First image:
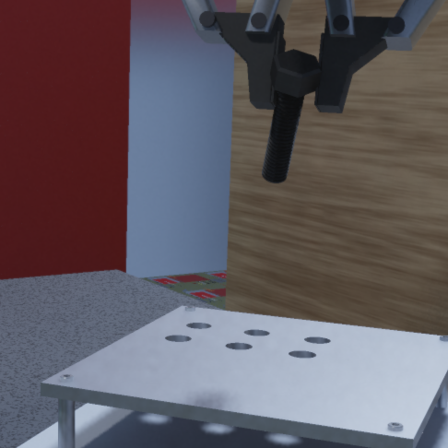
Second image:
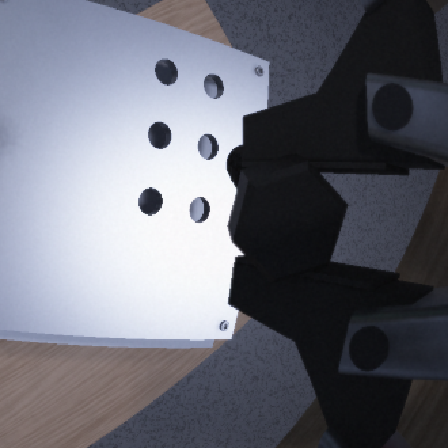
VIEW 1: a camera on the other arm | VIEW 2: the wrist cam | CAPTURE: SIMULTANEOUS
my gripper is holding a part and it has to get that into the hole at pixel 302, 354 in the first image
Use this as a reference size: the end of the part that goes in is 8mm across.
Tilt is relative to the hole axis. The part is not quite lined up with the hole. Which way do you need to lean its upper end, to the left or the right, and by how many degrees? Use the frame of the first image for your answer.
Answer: To the left, 7.7°
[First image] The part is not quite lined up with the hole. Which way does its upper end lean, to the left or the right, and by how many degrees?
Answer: To the right, 7.7°
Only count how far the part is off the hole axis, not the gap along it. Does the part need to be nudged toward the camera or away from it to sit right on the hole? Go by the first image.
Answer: Away from it
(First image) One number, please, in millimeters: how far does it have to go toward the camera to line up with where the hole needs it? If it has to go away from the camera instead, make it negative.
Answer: -8.4 mm
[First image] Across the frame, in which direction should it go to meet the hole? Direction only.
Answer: right
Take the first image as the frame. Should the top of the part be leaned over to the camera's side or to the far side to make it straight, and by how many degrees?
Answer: To the far side, 33.0 degrees.
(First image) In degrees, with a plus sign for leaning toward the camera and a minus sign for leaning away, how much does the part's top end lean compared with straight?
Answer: +33.0°
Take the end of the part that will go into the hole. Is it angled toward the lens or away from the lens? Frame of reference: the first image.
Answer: Away from the lens
